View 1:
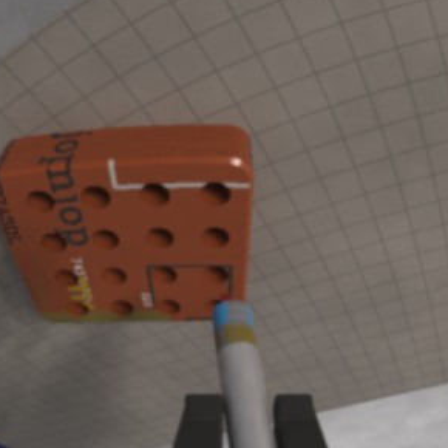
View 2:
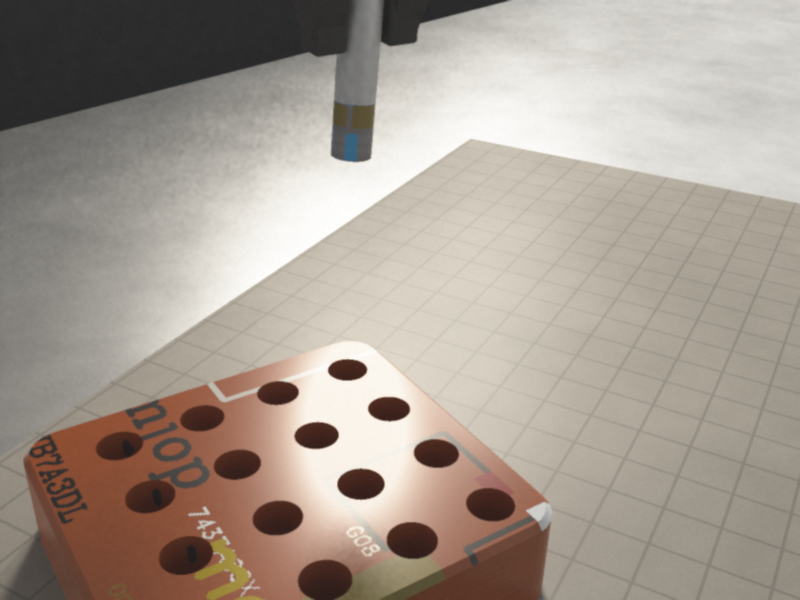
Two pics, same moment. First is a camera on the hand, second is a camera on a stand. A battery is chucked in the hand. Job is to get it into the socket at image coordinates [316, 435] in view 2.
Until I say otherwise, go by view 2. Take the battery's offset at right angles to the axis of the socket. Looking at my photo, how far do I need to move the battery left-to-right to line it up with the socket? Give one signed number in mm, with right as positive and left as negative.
-9.6 mm
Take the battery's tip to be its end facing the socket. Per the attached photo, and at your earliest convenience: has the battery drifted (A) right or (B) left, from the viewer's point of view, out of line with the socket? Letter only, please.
A
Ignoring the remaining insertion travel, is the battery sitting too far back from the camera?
Yes.
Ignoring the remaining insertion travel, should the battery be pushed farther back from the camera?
No.
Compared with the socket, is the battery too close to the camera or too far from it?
Too far
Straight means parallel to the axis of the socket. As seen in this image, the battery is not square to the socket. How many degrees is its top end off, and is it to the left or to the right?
4 degrees, to the right
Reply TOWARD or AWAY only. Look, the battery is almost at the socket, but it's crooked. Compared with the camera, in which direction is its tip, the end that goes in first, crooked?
TOWARD
